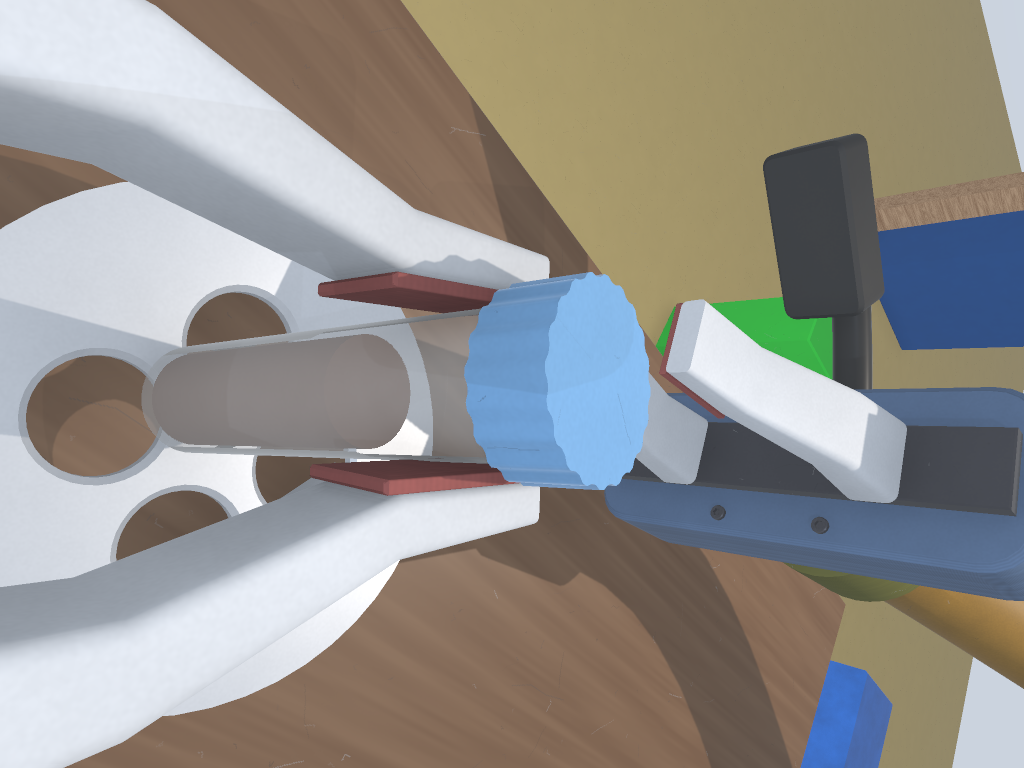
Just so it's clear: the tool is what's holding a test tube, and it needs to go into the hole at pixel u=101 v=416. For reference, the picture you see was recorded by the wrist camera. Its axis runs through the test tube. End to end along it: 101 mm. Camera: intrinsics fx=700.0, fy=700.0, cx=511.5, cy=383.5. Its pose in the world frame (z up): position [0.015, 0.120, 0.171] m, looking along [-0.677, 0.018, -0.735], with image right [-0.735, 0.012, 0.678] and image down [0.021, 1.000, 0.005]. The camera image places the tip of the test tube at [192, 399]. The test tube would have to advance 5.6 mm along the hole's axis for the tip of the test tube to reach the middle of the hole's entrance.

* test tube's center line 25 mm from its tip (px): [261, 396]
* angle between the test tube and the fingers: 99°
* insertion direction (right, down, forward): [-0.68, 0.00, 0.74]
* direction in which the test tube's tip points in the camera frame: [-0.81, 0.04, 0.59]
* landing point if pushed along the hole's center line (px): [184, 398]

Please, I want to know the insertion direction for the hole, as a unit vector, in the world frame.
[0.00, 0.00, -1.00]

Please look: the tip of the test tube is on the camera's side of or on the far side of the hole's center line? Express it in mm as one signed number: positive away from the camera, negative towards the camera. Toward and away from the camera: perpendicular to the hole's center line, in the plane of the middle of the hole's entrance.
+16

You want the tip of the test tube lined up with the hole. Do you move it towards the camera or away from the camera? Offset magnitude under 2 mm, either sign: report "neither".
towards

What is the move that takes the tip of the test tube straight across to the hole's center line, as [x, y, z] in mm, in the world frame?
[16.4, 3.0, 0.0]

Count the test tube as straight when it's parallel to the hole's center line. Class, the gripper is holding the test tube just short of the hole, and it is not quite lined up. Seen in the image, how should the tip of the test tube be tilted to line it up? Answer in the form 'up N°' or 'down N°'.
up 4°

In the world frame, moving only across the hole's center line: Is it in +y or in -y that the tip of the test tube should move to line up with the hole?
+y

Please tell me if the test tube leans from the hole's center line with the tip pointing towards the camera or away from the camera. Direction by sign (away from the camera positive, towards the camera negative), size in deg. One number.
-11
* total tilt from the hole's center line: 12°
